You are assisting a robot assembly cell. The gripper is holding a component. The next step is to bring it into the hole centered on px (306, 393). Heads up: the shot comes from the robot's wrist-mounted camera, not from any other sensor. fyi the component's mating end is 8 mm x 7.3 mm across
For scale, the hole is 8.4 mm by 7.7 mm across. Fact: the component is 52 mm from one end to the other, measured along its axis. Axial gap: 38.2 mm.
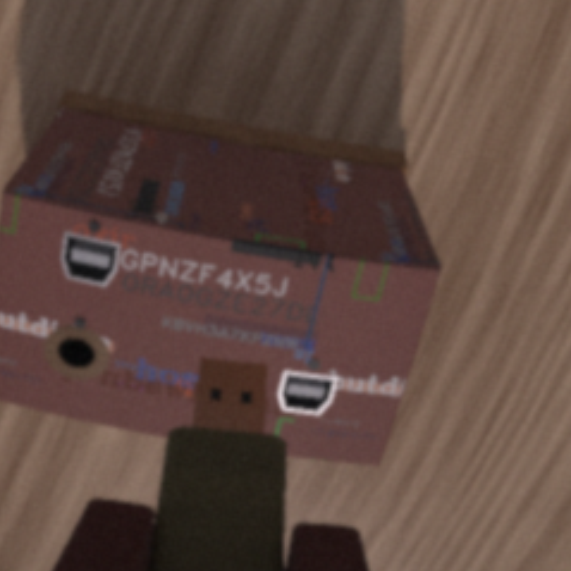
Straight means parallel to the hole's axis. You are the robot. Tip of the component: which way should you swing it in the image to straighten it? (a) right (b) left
b
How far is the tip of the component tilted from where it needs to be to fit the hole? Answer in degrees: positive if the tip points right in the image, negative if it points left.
+2.5°
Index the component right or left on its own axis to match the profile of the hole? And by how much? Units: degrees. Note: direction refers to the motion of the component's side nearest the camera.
Right, 5.0°
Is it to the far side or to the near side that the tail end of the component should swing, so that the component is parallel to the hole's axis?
Near side
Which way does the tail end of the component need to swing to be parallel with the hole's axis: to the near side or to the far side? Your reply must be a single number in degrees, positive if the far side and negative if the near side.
-17.2
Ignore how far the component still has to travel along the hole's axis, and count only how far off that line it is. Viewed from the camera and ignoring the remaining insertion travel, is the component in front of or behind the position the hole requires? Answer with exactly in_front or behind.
in_front
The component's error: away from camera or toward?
Toward the camera.
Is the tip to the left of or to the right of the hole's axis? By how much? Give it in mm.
Left, 10.5 mm
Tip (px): (232, 377)
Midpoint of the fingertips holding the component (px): (220, 543)
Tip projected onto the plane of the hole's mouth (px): (240, 244)
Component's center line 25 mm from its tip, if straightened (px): (224, 512)
